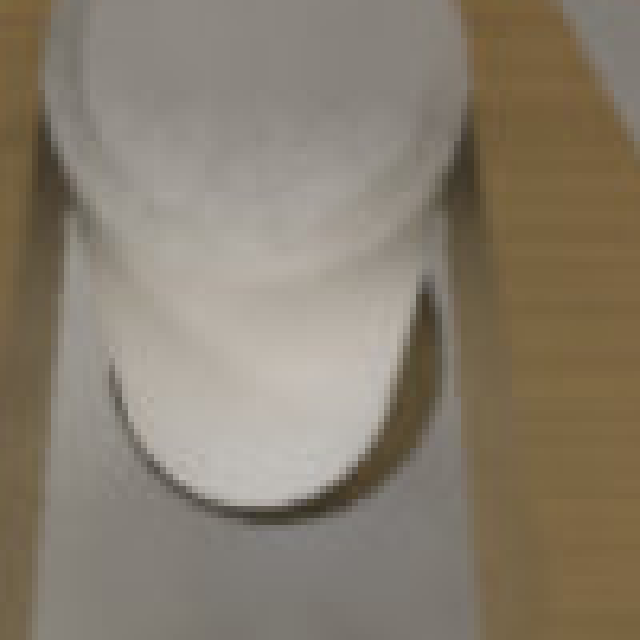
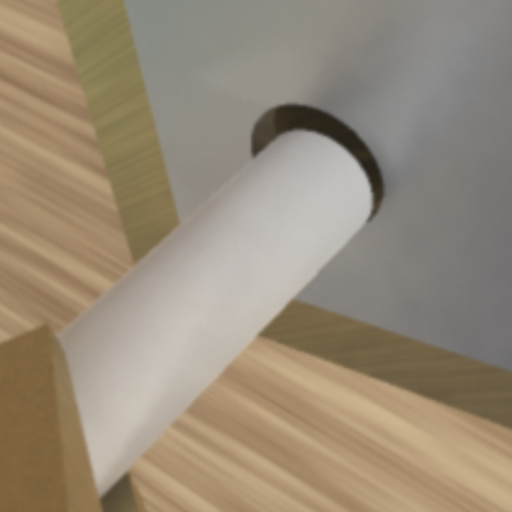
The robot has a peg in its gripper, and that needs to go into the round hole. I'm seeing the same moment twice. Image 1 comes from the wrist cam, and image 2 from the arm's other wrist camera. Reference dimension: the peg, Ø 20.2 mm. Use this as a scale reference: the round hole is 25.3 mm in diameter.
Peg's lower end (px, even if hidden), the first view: [255, 369]
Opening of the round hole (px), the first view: [275, 349]
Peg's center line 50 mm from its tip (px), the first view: [255, 218]
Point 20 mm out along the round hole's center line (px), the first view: [264, 296]
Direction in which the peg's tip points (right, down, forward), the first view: [0.00, 0.40, 0.92]
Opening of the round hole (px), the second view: [314, 168]
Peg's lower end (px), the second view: [323, 177]
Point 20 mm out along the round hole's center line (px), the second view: [247, 239]
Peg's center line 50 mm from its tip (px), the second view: [134, 359]
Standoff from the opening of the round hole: 0.5 mm
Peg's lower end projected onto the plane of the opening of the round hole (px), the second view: [325, 175]
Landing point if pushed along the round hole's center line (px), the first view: [256, 371]
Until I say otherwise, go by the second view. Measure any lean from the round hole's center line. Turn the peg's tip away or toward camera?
toward
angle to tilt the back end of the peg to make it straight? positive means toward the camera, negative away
-2°
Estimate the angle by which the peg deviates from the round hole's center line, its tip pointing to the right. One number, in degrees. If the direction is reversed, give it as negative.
2
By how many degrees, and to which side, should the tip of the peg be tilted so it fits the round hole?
2° to the left
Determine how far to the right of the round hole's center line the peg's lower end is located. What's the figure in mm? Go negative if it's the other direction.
2.1
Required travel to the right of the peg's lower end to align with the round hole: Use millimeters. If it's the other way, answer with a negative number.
-2.1
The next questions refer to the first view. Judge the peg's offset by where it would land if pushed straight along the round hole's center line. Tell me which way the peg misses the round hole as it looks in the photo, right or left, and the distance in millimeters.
Left, 1.5 millimeters
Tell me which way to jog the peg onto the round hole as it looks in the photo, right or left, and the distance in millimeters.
Right, 1.5 millimeters
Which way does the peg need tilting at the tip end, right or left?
Right
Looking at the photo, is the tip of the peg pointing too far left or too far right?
It's pointing too far left.
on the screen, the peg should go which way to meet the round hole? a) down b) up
b
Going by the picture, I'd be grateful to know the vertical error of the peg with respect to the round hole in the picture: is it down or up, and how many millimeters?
Down, 1.5 mm
